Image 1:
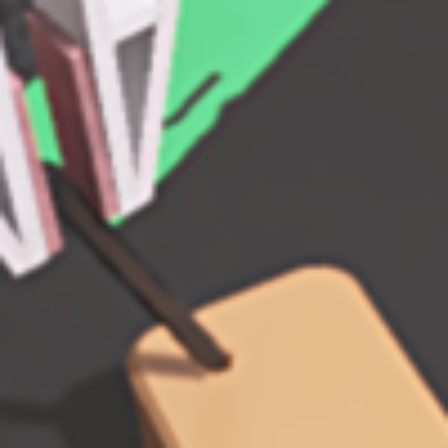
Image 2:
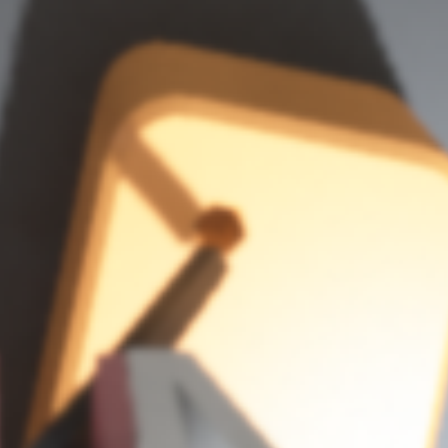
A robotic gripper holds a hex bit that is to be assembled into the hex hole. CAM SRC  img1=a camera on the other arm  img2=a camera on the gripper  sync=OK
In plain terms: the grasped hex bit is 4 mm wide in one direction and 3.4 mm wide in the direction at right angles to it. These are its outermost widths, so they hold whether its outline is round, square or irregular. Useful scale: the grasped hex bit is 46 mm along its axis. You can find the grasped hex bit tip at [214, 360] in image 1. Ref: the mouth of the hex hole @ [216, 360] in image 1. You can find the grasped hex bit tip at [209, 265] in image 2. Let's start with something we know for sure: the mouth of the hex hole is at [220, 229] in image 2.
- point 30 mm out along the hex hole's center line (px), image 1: [188, 201]
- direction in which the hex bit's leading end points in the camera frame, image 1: [0.36, 0.57, 0.74]
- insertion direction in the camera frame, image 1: [0.05, 0.74, 0.67]
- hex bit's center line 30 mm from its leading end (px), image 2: [100, 407]
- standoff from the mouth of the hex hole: 2.9 mm
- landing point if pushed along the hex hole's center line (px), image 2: [205, 252]
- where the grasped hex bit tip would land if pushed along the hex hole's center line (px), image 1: [216, 374]
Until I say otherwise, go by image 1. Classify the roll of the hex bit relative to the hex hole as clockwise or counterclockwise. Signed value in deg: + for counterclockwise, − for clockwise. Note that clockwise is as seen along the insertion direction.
12.0
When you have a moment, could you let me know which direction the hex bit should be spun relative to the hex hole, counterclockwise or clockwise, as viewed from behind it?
Clockwise
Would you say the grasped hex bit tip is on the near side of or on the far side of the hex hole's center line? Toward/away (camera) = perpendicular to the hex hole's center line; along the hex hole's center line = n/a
near side
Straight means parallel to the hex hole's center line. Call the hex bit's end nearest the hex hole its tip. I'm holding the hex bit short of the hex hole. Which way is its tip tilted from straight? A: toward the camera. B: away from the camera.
B
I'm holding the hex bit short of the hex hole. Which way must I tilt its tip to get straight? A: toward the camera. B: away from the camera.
A
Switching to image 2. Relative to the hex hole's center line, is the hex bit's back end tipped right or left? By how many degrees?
left, 18.0 deg
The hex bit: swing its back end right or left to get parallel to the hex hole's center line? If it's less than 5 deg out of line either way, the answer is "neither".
right
